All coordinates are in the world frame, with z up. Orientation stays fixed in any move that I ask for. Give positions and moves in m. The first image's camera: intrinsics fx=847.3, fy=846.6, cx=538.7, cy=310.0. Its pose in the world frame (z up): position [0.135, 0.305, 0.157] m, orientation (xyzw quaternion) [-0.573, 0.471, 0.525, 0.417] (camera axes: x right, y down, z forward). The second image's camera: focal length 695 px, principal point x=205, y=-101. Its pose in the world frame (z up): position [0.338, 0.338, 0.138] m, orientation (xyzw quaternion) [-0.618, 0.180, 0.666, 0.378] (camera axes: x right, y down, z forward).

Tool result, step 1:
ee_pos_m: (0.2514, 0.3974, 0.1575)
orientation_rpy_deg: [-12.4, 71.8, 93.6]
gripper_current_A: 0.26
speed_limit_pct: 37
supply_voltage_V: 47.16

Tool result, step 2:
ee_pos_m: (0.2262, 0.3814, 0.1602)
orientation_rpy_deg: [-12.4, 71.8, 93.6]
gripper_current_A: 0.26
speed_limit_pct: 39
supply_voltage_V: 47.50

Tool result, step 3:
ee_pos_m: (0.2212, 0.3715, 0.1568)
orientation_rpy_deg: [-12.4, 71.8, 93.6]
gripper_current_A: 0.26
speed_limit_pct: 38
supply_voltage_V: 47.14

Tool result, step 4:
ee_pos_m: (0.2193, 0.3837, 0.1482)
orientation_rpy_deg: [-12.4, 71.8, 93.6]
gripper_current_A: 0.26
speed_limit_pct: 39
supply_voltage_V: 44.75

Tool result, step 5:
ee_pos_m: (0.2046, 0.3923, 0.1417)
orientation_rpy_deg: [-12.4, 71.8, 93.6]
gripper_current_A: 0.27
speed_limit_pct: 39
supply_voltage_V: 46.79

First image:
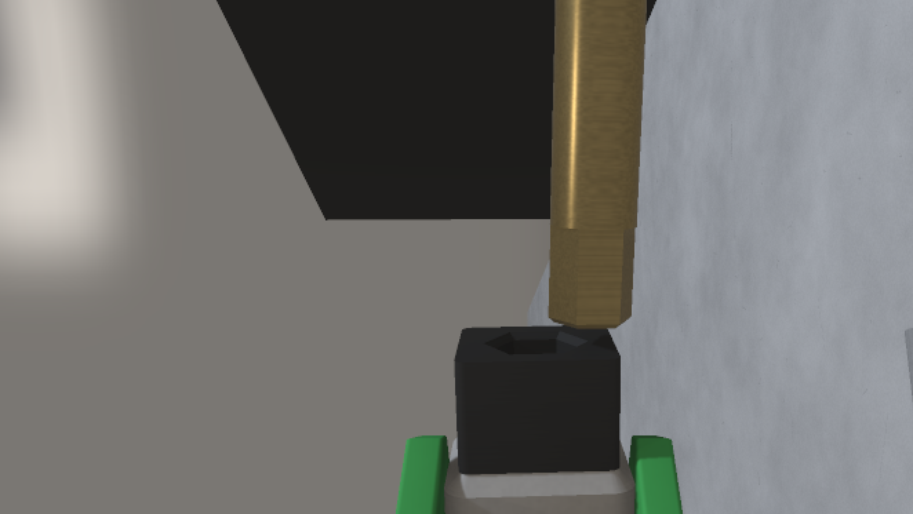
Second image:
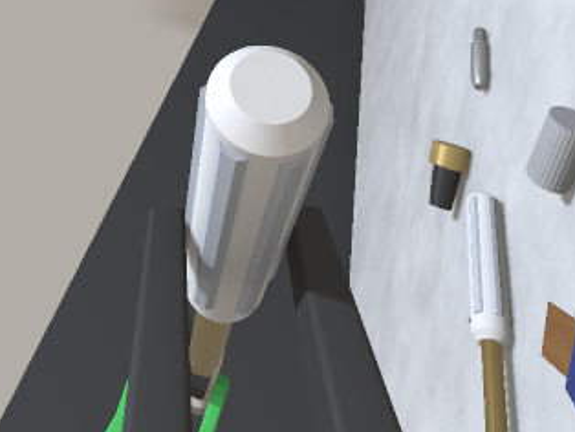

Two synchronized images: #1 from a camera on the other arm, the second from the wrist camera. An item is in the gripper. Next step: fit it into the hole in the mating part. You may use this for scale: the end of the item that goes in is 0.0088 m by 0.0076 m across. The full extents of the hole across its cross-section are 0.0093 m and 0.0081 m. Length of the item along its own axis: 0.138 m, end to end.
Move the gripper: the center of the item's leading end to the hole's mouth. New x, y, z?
(0.2021, 0.3939, 0.1472)
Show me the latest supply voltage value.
46.79 V
